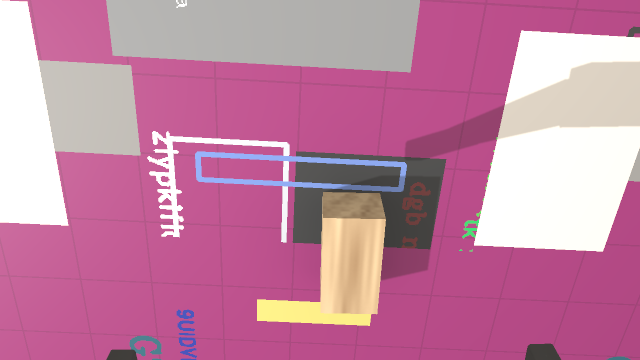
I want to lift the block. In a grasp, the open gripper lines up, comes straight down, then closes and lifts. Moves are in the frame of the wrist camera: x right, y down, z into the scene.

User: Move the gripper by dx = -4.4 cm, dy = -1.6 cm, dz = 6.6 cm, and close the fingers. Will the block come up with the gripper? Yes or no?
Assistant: No

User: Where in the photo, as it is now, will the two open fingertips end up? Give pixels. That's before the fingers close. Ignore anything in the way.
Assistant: (86, 261) and (346, 257)

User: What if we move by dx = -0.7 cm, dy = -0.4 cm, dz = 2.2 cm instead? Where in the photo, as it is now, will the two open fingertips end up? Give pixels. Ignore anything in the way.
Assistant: (141, 322) and (474, 317)

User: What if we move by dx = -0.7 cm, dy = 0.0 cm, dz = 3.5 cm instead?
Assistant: (153, 322) and (461, 318)

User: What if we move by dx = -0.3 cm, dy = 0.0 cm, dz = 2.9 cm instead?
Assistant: (162, 327) and (480, 322)

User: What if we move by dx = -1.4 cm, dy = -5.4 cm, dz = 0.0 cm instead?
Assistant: (86, 158) and (473, 151)

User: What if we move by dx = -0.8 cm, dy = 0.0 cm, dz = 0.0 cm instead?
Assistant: (109, 358) and (496, 353)
